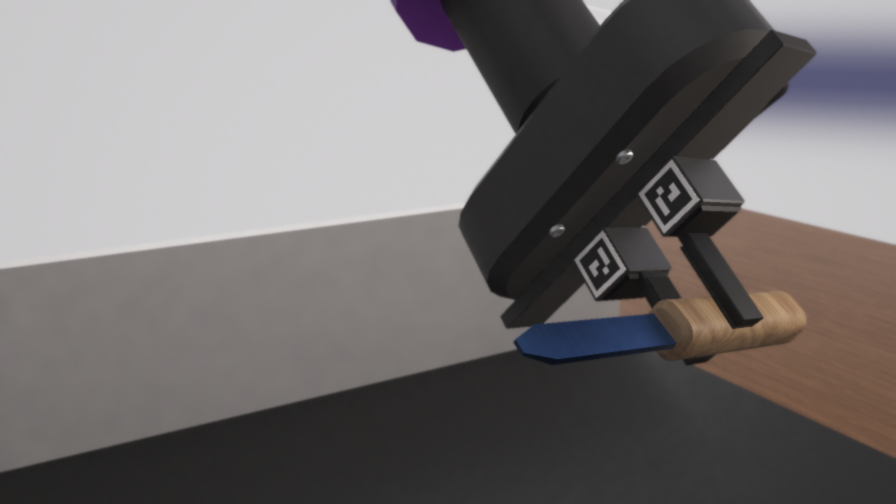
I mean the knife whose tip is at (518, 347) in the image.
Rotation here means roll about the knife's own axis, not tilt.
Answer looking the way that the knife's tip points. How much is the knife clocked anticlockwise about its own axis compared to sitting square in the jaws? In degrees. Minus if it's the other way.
-8
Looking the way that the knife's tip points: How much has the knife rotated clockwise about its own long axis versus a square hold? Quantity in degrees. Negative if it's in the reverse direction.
8
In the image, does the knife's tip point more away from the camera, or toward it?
toward
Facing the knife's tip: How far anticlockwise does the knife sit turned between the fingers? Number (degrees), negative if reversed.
8
